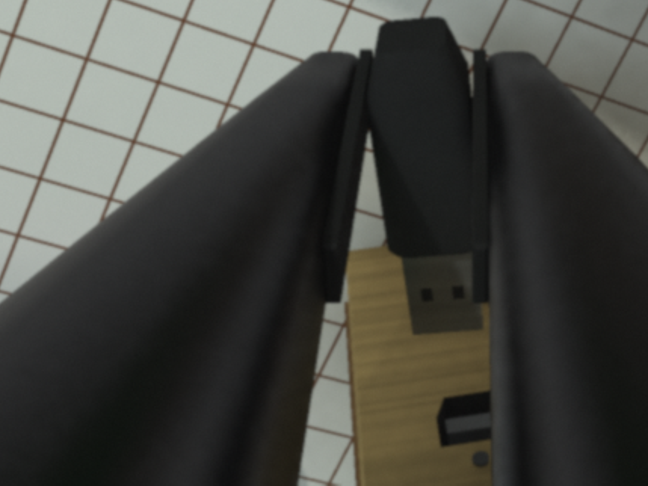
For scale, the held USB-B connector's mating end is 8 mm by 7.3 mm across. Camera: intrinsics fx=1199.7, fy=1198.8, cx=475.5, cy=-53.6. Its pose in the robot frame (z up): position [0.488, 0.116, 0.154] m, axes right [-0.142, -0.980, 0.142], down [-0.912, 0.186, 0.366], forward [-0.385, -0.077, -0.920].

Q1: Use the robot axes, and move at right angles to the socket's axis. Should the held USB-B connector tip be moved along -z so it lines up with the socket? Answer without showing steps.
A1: No
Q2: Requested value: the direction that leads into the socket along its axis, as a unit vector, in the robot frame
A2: [-1.00, 0.08, 0.00]
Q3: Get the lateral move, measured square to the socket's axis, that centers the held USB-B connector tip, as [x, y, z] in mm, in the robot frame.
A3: [-0.1, -1.6, 2.4]
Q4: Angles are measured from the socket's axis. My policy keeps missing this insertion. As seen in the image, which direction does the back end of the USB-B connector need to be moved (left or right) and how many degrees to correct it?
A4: Right, 2 degrees
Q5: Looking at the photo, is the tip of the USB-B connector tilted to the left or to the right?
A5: To the right.
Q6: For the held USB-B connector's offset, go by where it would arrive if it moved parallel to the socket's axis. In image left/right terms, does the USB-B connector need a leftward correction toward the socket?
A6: No
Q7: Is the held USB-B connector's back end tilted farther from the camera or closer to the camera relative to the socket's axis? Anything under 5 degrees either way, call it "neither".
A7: neither
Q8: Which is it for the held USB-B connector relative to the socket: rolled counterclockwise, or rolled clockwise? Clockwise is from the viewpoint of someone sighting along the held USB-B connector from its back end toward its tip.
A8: Clockwise
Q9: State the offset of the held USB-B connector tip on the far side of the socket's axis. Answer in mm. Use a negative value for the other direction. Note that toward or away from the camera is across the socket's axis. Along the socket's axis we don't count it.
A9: 2.3
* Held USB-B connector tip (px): [448, 312]
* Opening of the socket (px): [472, 417]
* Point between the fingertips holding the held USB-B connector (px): [423, 71]
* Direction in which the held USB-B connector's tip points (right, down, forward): [0.10, 0.92, 0.39]
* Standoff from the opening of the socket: 13.7 mm
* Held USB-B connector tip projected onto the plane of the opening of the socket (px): [456, 404]
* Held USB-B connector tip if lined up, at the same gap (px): [464, 323]
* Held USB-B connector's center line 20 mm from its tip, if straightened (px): [435, 164]
